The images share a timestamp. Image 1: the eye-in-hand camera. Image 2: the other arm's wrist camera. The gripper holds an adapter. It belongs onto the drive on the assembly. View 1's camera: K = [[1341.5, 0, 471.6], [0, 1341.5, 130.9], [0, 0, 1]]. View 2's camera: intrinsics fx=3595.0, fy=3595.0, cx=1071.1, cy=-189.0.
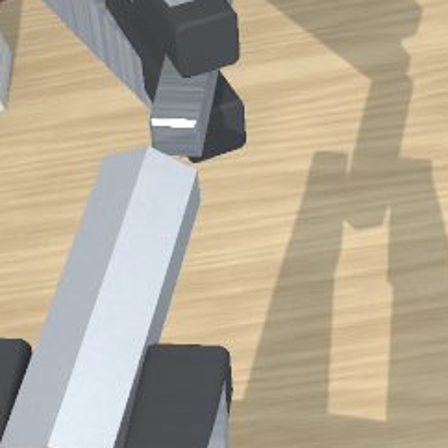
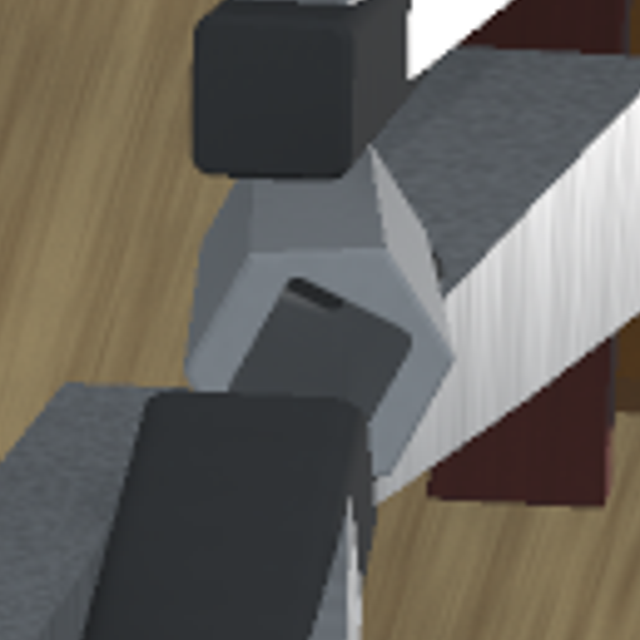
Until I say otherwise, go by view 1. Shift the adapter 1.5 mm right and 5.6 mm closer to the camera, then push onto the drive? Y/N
No. That move goes the wrong way. Tilt the adapter's back end 4° right and 12° closer to the camera, pivoting on its leading end. Turn it 27° clockwise, as seen from its back end. Shift the adapter 1.5 mm right and 5.6 mm farther from the camera. Then push it straight on.
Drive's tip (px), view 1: (174, 141)
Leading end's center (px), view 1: (153, 176)
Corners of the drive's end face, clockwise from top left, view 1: (152, 125), (193, 126), (197, 156), (156, 155)
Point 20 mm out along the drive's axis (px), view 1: (149, 252)
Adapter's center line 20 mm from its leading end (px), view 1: (106, 320)
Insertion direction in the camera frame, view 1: [-0.02, -0.66, 0.75]
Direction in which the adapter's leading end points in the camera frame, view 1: [0.11, -0.78, 0.62]
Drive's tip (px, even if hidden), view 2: (134, 449)
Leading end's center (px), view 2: (320, 366)
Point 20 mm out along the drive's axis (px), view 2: (228, 315)
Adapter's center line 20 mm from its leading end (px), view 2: (316, 292)
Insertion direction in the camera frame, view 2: [0.02, 0.16, -0.99]
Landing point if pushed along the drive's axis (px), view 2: (267, 457)
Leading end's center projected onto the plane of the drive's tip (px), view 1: (170, 106)
